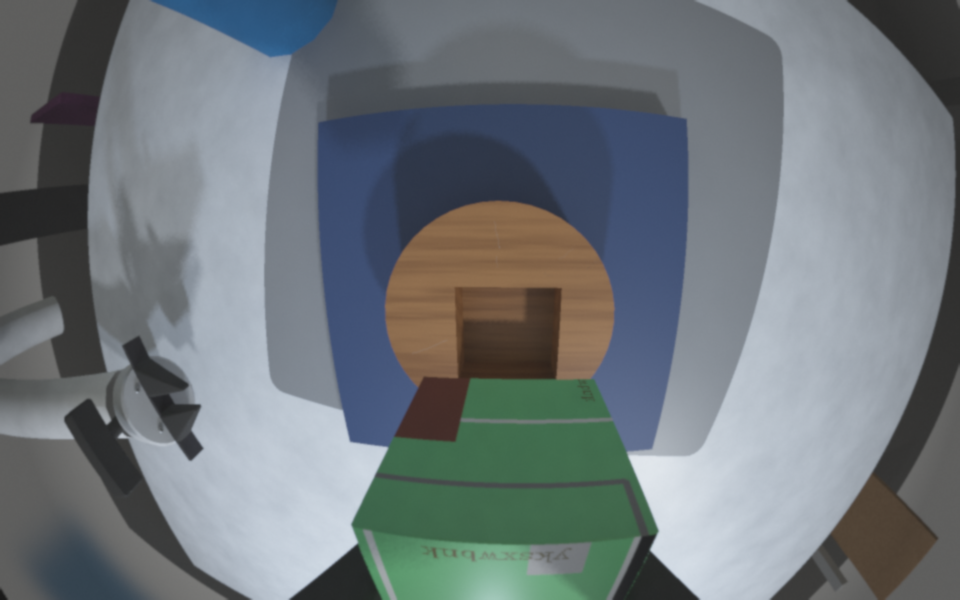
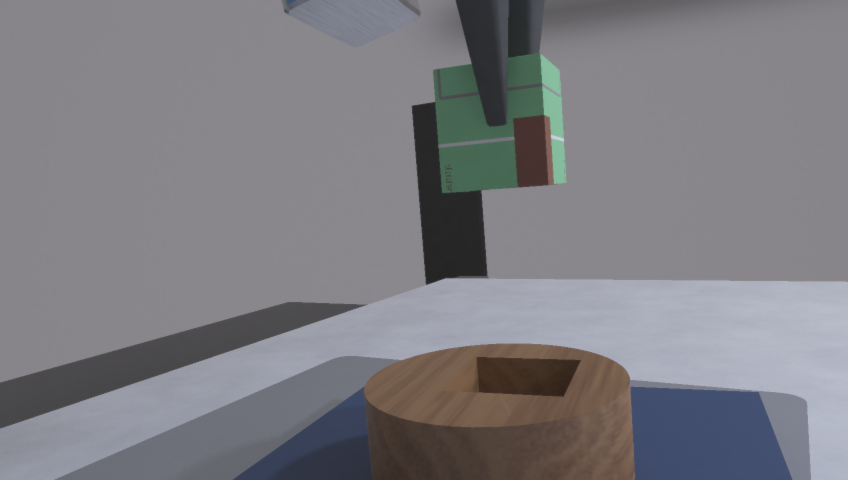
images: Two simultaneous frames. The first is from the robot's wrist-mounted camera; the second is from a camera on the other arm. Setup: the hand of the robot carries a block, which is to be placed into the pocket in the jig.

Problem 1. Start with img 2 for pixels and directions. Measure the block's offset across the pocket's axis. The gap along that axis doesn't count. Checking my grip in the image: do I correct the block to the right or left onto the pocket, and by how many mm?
Left, 2 mm
